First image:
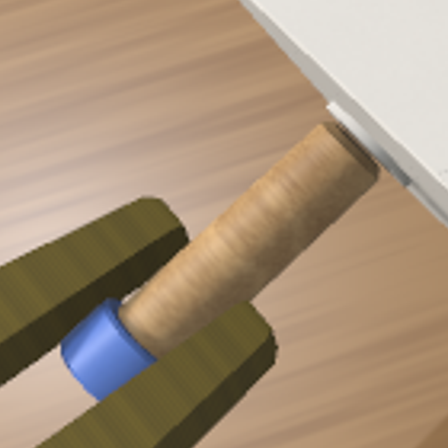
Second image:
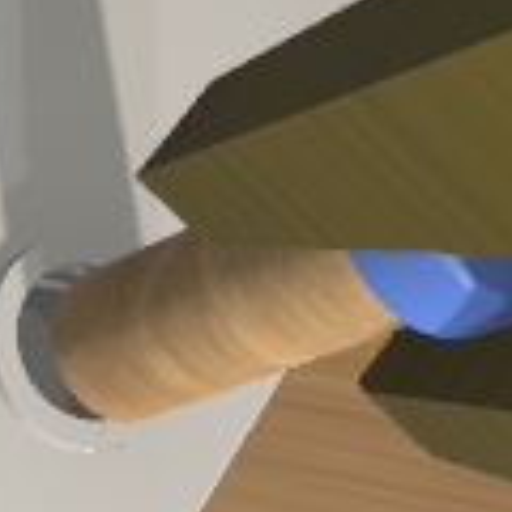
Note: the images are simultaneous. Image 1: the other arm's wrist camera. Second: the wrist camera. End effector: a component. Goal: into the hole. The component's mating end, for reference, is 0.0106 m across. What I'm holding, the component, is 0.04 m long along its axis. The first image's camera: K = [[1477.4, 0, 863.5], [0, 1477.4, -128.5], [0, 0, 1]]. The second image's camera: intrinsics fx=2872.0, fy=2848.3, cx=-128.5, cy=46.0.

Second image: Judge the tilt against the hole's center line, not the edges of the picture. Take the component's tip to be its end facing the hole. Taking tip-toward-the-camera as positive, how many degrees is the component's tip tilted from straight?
5 degrees
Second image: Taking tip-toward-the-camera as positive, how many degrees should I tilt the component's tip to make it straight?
-5 degrees
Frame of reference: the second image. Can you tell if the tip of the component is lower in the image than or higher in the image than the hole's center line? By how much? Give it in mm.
lower, 1 mm
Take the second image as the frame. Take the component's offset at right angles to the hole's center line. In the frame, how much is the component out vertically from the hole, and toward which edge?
1 mm, toward the bottom edge
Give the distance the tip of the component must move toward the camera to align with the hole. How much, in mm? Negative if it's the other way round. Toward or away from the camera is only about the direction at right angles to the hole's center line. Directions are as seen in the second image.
1
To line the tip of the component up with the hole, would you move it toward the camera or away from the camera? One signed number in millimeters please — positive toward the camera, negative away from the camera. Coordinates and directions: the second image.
1
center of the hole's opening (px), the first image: (365, 147)
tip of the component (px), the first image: (357, 144)
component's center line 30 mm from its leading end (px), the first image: (168, 320)
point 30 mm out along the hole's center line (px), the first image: (173, 326)
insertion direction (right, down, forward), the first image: [0.66, -0.66, 0.37]
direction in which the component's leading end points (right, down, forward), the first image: [0.68, -0.67, 0.29]
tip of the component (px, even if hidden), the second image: (108, 348)
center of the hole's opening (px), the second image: (87, 341)
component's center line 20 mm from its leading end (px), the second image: (291, 275)
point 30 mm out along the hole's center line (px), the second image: (342, 243)
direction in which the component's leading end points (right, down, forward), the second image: [-0.50, 0.31, 0.81]
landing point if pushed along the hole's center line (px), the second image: (104, 350)
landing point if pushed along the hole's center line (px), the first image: (360, 142)
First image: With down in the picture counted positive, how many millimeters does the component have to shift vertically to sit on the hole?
1 mm
